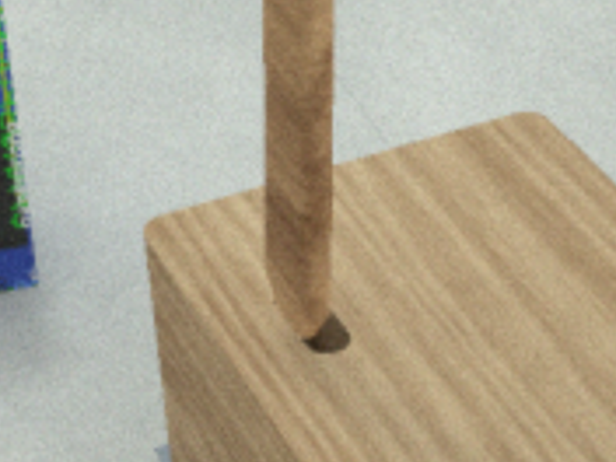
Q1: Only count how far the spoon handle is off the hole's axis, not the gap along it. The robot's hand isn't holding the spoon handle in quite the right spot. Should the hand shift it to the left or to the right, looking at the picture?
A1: It should shift it to the right.
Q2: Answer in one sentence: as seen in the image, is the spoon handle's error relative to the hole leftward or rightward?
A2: Its error is leftward.
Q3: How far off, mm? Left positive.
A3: 2 mm
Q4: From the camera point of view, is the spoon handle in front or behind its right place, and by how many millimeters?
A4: In front, 5 mm
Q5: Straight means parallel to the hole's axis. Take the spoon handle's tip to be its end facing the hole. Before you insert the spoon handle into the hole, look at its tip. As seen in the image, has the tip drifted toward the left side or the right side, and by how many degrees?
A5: The left side, 4 degrees
